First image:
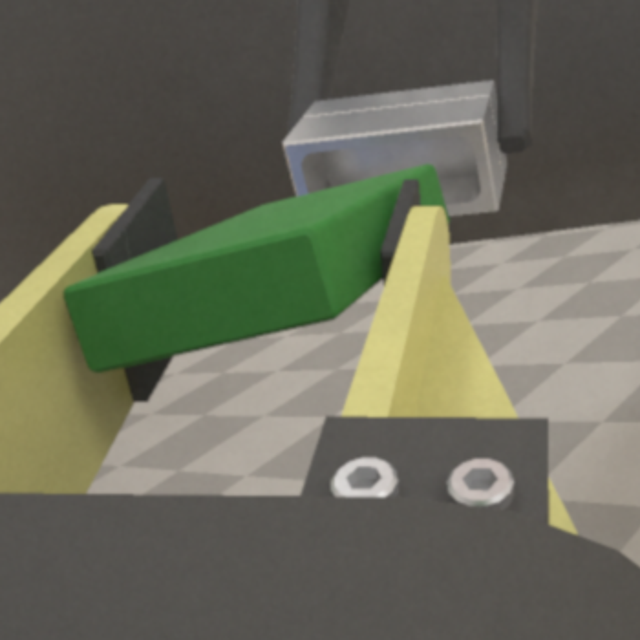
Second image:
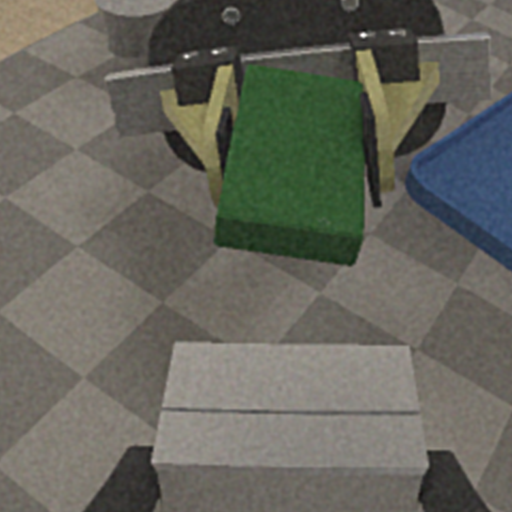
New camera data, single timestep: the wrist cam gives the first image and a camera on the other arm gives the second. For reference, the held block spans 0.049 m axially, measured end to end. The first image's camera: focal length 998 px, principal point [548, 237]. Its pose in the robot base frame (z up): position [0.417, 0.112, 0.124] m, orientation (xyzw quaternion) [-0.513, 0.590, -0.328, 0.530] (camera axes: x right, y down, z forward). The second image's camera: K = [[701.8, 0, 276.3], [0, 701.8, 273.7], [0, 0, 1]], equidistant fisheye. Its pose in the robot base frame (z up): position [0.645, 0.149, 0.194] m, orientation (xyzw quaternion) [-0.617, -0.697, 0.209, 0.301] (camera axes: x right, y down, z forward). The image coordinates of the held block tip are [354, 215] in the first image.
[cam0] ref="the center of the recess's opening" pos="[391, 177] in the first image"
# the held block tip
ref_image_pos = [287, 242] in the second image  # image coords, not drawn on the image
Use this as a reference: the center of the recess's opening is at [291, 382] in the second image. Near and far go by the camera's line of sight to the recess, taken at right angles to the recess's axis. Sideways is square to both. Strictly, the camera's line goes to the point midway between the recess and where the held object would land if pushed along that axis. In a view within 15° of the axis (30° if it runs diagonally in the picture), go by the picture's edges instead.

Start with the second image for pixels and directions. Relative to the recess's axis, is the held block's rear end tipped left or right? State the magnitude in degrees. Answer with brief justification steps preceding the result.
Leading end at [287, 242]
30 mm back along its center line: [298, 138]
If it were straight, that would be at [289, 166]
The difference has a component of 8.2 px right
At about 4.61 px/mm, that's 8.2 / 4.61 = 1.8 mm
Its rear end leans asin(1.8 / 30) = 3° that way, so its leading end points left
Answer: 3° right
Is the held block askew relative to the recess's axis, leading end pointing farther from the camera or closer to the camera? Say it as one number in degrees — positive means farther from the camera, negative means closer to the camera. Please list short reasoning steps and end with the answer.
Leading end at [287, 242]
30 mm back along its center line: [298, 138]
If it were straight, that would be at [289, 166]
The difference has a component of 30.9 px closer to the camera
At about 4.11 px/mm, that's 30.9 / 4.11 = 7.5 mm
Its rear end leans asin(7.5 / 30) = 14° that way, so its leading end points farther from the camera
Answer: 14
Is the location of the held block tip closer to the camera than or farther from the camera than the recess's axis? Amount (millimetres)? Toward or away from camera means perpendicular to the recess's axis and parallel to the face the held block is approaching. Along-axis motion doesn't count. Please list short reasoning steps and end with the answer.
The second image: leading end at [287, 242], recess at [291, 382]
The first image: leading end at [354, 215], recess at [391, 177]
Let g be the gap along the axis, d the offset away from the second image's camera, and s the offset to the right in the second image
s ≈ -1.1 mm
In the second image it looks 25.6 mm out along the axis: 0.71 g - 0.7 d - 0.01 s = 25.6
In the first image it looks 7.1 mm out along the axis: 0.41 g + 0.75 d + 0.51 s = 7.1
Solving: g = 30.0 mm, d = -6.2 mm
Answer: 6.2 mm closer
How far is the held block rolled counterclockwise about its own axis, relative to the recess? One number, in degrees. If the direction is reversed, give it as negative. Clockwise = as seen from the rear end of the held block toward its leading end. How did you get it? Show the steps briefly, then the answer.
Across its leading end, its midline runs from [217, 232] to [356, 253]
Matched to the recess, that would run from [217, 239] to [358, 246]
So it's rolled about 8° counterclockwise
Answer: 8
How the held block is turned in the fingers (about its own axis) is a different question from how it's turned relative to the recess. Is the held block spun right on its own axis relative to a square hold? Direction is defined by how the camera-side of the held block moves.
Yes
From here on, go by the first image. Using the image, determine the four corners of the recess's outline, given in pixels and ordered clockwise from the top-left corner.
[298, 154], [471, 134], [483, 201], [314, 219]
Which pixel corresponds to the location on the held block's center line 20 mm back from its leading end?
[304, 243]
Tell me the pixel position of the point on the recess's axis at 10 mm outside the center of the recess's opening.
[380, 200]
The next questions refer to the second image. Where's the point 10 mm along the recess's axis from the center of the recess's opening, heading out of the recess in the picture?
[292, 340]
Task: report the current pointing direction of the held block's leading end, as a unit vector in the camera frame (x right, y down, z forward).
[-0.09, 0.77, -0.63]
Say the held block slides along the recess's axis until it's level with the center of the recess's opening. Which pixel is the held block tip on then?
[284, 353]
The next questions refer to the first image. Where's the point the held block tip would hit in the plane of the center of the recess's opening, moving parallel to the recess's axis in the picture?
[390, 143]
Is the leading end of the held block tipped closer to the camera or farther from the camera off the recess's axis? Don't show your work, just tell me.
Farther
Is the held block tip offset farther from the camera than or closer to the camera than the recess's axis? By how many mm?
5.8 mm closer
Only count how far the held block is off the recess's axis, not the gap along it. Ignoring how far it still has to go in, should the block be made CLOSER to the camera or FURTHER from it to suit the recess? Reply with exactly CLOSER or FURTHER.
FURTHER
